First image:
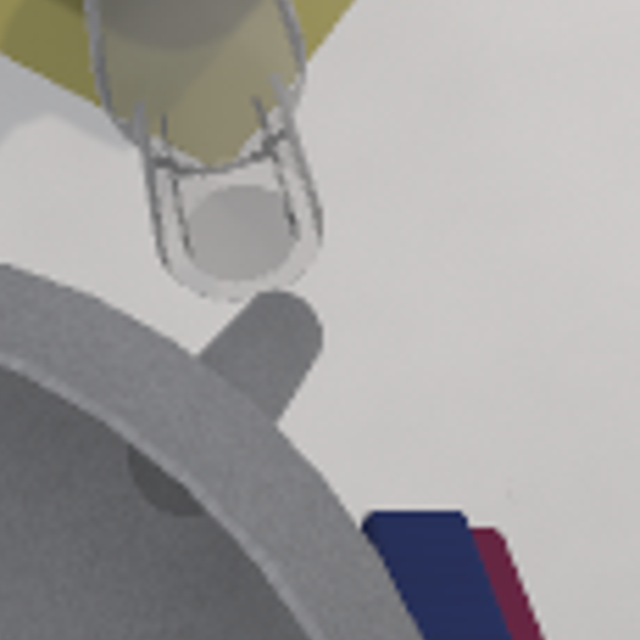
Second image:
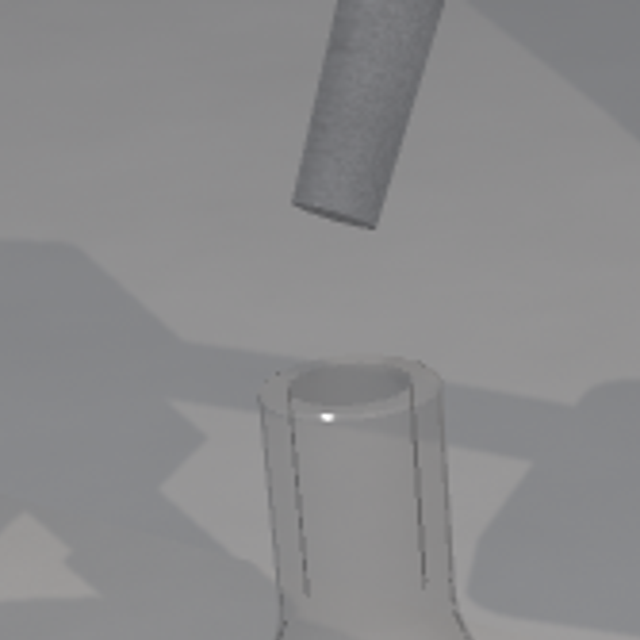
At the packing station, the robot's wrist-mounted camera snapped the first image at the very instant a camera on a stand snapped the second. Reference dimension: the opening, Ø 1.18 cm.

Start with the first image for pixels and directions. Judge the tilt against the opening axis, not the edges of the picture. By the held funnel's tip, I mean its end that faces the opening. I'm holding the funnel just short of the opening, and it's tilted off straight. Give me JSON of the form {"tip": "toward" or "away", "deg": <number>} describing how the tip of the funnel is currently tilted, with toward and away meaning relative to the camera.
{"tip": "away", "deg": 19.8}
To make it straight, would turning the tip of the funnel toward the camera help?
Yes
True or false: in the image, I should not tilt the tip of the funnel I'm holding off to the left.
False
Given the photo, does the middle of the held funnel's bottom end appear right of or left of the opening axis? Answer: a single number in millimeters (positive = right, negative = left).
1.7
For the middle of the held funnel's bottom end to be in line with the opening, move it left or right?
Left
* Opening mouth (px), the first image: [239, 233]
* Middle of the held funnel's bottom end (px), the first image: [281, 331]
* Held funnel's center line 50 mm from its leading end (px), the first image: [77, 594]
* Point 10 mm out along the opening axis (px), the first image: [254, 293]
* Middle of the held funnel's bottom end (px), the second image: [333, 216]
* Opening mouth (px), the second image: [349, 384]
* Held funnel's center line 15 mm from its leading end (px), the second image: [377, 49]
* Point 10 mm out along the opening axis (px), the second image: [341, 278]
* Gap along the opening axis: 16.3 mm
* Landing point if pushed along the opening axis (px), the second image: [347, 390]
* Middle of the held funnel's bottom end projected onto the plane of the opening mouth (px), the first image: [256, 230]
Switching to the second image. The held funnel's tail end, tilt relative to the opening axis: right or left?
Right
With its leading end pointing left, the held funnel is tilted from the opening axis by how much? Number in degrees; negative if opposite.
20.1
